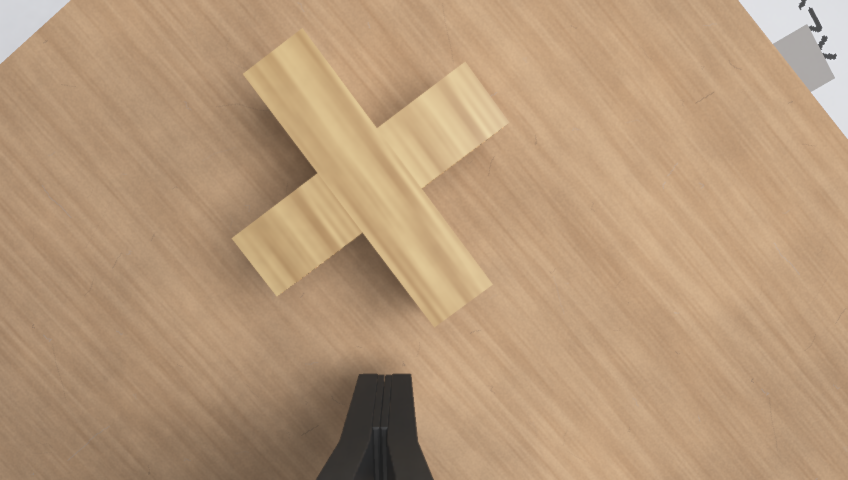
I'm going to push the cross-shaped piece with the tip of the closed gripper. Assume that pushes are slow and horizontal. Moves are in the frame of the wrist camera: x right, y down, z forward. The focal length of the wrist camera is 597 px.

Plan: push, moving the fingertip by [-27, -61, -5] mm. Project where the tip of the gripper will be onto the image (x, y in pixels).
[288, 192]

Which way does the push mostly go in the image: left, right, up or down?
up

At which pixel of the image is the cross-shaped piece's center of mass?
[374, 182]

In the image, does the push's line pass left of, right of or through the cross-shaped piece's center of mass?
Left of it

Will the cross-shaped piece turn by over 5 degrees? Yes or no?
Yes

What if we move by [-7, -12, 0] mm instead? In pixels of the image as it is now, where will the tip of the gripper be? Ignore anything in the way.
[361, 364]
